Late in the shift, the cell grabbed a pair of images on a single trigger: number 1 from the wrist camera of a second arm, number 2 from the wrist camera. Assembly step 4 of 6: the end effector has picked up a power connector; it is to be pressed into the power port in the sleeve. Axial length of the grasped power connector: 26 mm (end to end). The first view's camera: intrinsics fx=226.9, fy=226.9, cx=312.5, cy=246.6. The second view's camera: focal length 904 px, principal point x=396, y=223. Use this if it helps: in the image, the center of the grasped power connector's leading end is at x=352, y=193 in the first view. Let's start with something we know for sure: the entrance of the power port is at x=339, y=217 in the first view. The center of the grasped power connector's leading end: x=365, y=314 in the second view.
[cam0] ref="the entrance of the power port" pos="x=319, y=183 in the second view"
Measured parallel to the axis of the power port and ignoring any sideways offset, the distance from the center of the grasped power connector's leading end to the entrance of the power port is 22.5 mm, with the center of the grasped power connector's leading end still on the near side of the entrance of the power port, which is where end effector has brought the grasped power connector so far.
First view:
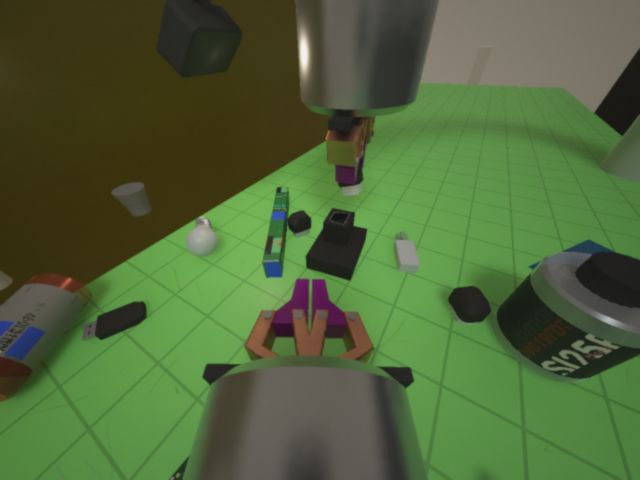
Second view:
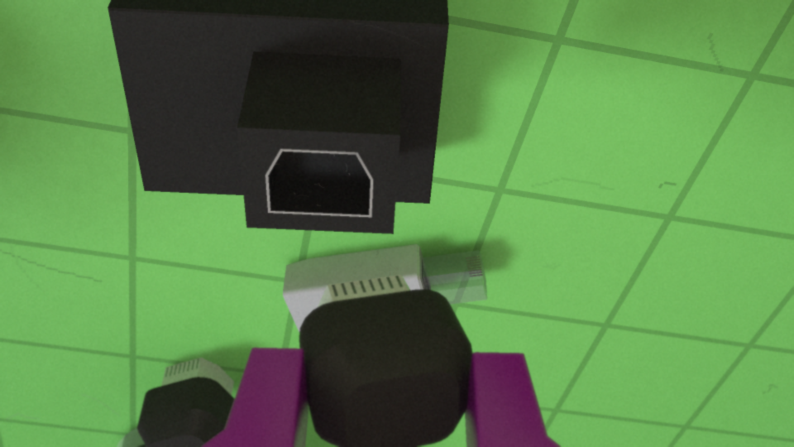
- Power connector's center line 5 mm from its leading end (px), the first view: x=351, y=187
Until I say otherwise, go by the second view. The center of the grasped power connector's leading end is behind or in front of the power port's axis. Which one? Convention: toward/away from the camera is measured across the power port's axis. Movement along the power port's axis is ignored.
Behind
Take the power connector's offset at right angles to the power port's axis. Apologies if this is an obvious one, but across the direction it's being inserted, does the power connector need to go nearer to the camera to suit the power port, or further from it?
nearer
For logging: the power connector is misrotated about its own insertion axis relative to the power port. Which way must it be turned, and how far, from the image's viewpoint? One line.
clockwise 2 degrees
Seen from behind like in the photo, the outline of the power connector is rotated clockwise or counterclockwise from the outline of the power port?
counterclockwise
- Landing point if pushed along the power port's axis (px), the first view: x=350, y=214
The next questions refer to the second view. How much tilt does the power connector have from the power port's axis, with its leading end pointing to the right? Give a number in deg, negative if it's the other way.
-13
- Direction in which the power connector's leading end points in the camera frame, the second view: [-0.23, -0.46, 0.85]
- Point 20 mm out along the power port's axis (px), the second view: x=310, y=267
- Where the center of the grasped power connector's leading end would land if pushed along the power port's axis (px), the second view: x=369, y=219
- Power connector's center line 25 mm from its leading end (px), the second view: x=401, y=410
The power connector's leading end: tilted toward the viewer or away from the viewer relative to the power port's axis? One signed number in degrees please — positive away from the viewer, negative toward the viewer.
18
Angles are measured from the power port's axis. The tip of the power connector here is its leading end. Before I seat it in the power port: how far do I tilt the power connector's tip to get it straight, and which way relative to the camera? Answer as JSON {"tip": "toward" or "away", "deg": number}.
{"tip": "toward", "deg": 18}
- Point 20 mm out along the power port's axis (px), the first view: x=340, y=199
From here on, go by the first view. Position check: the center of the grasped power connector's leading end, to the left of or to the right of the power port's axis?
Right
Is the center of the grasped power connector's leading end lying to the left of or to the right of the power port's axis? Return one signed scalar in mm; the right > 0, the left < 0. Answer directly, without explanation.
10.4
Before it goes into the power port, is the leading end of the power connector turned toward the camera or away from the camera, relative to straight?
toward
